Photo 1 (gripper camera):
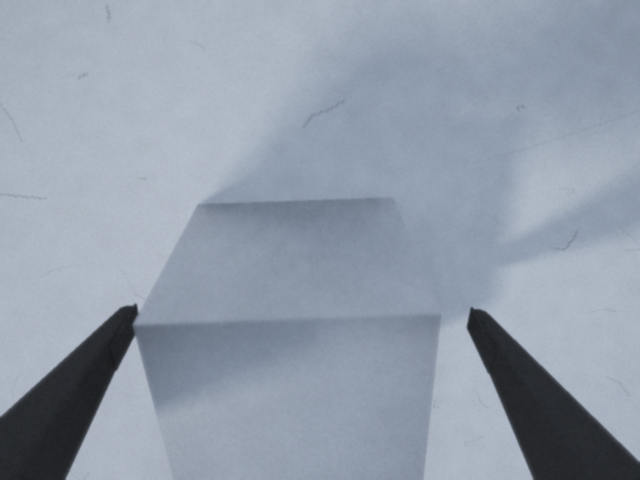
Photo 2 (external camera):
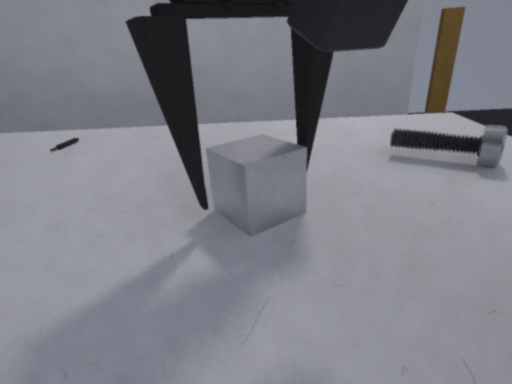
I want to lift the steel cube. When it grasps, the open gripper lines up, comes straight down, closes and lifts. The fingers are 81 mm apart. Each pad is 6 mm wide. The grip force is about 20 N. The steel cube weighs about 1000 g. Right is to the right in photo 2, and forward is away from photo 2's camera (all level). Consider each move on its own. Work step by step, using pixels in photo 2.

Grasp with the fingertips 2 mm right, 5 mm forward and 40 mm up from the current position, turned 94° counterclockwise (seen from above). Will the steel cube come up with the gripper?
Open fingertips: (226, 126) and (297, 147)
Their height above the table: 58 mm
Way in: clear.
Between the pads: nothing. They close 8 mm short of it.
Answer: No

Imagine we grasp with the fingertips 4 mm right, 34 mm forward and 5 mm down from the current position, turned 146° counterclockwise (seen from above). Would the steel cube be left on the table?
Open fingertips: (214, 181) and (311, 177)
Their height above the table: 13 mm
Way in: clear.
The fingers overlap it by 38 mm from their tips.
They meet a corner or a slope.
That's too steep for friction to hold.
Answer: Yes.

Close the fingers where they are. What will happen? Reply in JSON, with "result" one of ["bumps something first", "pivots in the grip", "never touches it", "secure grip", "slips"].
Open fingertips: (206, 207) and (300, 177)
Their height above the table: 18 mm
Way in: clear.
The fingers overlap it by 32 mm from their tips.
Width at the pads: 50 mm
Once gripped, the pads press on it head-on.
Weight: about 1000 g
Center of mass: (257, 181), 3 mm horizontally from the middle of where it's gripped
The pads can hold that.
Answer: {"result": "secure grip"}

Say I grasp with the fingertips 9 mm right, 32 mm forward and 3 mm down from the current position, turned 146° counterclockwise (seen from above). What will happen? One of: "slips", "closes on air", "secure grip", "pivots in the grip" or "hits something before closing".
Open fingertips: (219, 179) and (317, 175)
Their height above the table: 15 mm
Way in: clear.
The fingers overlap it by 35 mm from their tips.
They meet a corner or a slope.
That's too steep for friction to hold.
Answer: slips

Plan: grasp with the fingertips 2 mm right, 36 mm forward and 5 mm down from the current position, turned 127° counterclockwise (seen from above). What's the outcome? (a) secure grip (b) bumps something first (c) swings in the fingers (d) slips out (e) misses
Open fingertips: (217, 174) and (307, 182)
Their height above the table: 13 mm
Way in: clear.
The fingers overlap it by 37 mm from their tips.
They meet a corner or a slope.
That's too steep for friction to hold.
Answer: d
